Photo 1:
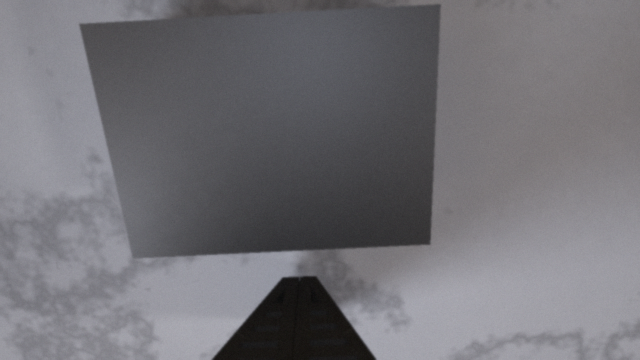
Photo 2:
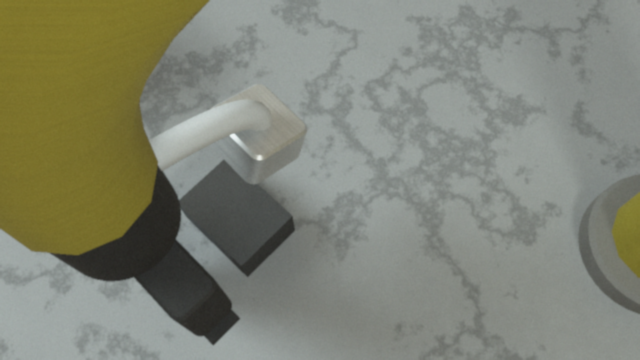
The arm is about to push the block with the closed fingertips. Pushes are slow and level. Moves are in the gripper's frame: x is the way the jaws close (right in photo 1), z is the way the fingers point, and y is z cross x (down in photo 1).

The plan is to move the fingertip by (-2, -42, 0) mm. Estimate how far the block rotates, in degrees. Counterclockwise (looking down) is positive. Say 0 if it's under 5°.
0

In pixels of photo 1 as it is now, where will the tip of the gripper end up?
(284, 160)

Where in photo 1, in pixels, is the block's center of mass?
(278, 126)

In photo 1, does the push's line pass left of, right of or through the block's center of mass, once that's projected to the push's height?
Through it

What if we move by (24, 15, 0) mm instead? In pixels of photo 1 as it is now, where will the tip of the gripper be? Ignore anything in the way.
(384, 345)

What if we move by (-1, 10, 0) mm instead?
(299, 332)
